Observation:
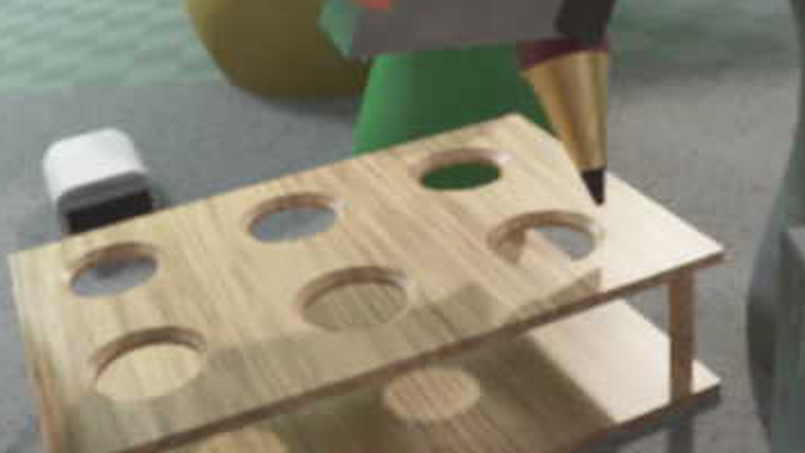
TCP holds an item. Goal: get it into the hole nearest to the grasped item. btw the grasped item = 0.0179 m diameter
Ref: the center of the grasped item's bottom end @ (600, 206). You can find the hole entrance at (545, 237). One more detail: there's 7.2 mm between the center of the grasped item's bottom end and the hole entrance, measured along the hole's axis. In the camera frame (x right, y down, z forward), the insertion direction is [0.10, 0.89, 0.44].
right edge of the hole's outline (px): (596, 234)
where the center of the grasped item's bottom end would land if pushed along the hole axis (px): (602, 240)
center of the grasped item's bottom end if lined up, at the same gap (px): (543, 202)

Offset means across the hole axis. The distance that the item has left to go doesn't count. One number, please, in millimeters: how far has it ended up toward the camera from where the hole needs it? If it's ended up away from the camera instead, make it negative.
+2.8 mm

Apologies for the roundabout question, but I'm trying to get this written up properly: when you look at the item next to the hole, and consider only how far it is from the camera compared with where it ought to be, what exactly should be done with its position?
Move it farther from the camera

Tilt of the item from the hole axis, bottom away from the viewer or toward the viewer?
toward

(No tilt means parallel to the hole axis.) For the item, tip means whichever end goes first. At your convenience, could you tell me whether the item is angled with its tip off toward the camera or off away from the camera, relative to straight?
Toward
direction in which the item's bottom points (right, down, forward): [0.21, 0.97, -0.10]
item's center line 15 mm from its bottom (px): (581, 125)

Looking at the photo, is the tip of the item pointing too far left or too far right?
It's pointing too far right.

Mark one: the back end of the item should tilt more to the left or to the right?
right
